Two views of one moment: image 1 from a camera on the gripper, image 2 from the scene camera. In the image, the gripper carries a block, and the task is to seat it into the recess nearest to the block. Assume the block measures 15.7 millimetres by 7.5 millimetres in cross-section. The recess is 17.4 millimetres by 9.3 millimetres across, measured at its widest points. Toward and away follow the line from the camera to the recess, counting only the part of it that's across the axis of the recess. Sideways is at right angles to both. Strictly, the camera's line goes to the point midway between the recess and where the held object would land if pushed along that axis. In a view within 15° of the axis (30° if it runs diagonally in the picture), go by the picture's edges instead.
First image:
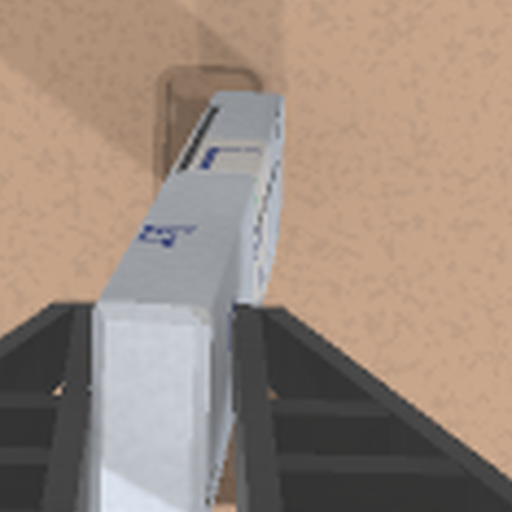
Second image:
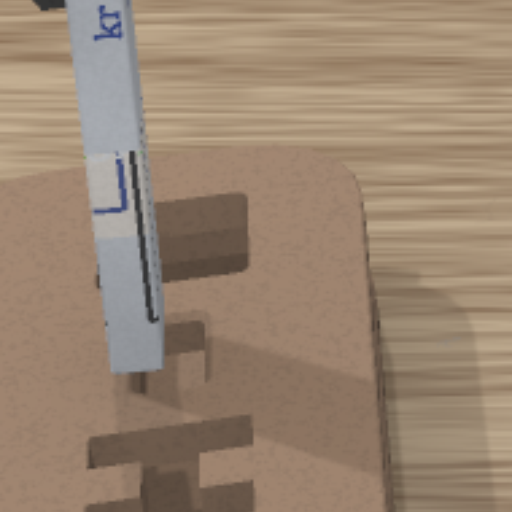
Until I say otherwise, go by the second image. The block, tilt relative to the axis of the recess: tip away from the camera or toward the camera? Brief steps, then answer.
Tip at (138, 341)
50 mm back along its center line: (107, 69)
If it were straight, that would be at (85, 55)
The difference has a component of 16.5 px toward the camera
At about 3.59 px/mm, that's 16.5 / 3.59 = 4.6 mm
Its rear end leans asin(4.6 / 50) = 5° that way, so its tip points away from the camera
So: away

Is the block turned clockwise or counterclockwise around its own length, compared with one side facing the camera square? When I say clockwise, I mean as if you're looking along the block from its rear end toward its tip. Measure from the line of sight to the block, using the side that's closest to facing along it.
clockwise

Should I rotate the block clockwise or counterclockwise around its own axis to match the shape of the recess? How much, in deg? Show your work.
Across its tip, its midline runs from (117, 343) to (159, 339)
Matched to the recess, that would run from (117, 343) to (159, 339)
So it's rolled about 0°
So: 0°

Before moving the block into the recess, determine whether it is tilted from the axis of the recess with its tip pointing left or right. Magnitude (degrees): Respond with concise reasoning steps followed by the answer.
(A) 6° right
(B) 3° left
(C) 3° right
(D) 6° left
Tip at (138, 341)
50 mm back along its center line: (107, 69)
If it were straight, that would be at (85, 55)
The difference has a component of 19.0 px right
At about 7.51 px/mm, that's 19.0 / 7.51 = 2.5 mm
Its rear end leans asin(2.5 / 50) = 3° that way, so its tip points left
So: B
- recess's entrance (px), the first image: (207, 153)
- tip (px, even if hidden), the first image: (247, 162)
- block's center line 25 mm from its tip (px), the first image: (226, 217)
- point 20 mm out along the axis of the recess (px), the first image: (198, 212)
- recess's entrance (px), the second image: (171, 351)
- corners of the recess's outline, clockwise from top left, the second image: (140, 321), (204, 313), (204, 381), (138, 390)
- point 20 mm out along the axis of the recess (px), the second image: (152, 241)
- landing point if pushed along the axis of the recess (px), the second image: (141, 355)
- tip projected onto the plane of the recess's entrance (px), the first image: (248, 155)

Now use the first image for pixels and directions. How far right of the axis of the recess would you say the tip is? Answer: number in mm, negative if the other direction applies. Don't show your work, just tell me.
+4.4

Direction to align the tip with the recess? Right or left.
left
